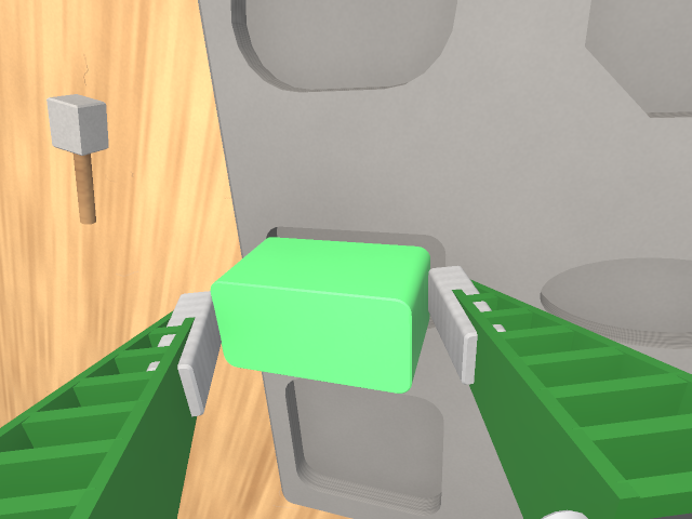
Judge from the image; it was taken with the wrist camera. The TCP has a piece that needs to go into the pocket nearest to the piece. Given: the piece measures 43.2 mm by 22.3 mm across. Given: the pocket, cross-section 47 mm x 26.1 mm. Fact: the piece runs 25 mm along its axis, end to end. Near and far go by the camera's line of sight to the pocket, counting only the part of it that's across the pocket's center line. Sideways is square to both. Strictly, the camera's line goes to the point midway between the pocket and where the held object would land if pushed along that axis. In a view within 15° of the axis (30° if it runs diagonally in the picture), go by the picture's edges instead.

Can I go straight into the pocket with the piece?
Yes. It's lined up and straight, so guide it straight in.
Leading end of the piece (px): x=344, y=281
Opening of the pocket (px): x=352, y=277
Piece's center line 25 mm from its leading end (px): x=307, y=336
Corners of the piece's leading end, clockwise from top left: x=262, y=235, x=431, y=246, x=429, y=328, x=273, y=310
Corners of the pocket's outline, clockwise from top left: x=263, y=225, x=446, y=235, x=443, y=331, x=276, y=311
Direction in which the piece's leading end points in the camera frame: [0.30, -0.41, 0.86]
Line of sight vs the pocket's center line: 32 degrees
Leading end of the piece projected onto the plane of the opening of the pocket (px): x=347, y=276
